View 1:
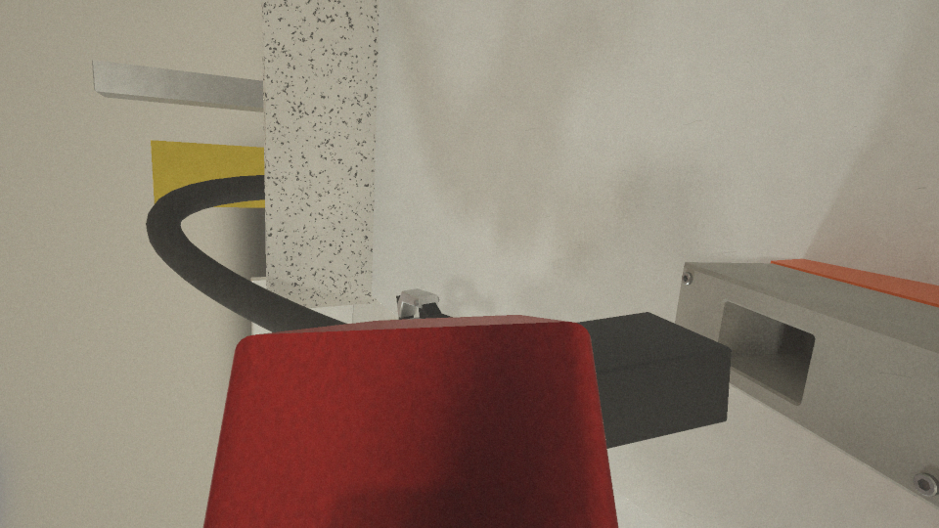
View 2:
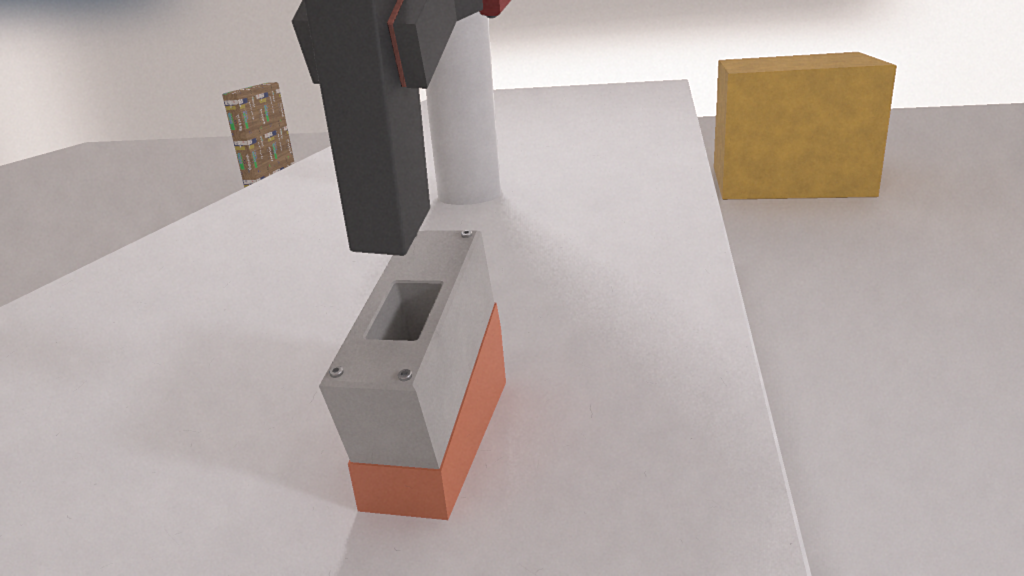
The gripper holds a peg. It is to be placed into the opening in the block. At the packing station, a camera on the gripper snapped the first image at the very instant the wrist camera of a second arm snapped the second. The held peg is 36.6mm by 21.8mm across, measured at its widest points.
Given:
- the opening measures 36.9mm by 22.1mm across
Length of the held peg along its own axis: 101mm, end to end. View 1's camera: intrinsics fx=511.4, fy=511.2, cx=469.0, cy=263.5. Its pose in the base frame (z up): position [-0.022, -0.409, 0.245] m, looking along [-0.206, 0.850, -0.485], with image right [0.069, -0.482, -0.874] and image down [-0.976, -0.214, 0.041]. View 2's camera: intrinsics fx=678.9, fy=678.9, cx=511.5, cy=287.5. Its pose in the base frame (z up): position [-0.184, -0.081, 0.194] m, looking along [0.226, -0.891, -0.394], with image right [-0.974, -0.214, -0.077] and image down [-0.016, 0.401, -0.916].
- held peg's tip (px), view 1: (685, 361)
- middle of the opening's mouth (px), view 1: (757, 347)
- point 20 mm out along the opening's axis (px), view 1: (707, 349)
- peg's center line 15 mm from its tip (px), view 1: (643, 369)
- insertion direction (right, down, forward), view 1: [0.96, 0.01, 0.27]
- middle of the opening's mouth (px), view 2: (404, 308)
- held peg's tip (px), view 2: (392, 230)
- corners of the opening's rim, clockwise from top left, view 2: (394, 281), (442, 281), (416, 339), (363, 337)
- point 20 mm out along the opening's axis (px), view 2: (393, 269)
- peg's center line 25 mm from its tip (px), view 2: (384, 171)
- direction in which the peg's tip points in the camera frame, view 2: [0.01, 0.81, 0.59]
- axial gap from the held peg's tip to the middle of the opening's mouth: 34 mm
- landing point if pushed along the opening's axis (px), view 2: (410, 297)
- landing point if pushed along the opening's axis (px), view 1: (774, 357)
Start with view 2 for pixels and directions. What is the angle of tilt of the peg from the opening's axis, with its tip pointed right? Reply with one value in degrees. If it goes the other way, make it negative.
-7
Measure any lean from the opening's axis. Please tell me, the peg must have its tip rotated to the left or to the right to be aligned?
To the right.
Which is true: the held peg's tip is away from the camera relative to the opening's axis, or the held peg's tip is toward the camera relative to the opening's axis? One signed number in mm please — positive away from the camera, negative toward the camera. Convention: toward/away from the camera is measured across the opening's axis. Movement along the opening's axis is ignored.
6
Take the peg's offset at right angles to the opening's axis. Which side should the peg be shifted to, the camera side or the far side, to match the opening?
The camera side, 6 mm.
